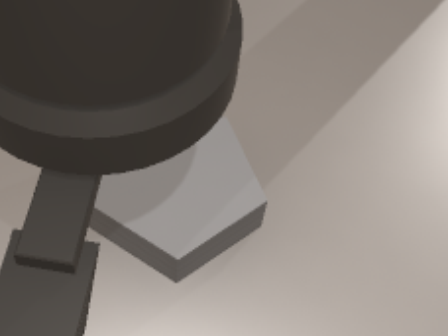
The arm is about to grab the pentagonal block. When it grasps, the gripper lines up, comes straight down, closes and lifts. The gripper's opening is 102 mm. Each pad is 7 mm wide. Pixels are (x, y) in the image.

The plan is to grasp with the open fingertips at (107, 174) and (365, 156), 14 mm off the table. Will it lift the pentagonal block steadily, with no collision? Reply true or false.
false
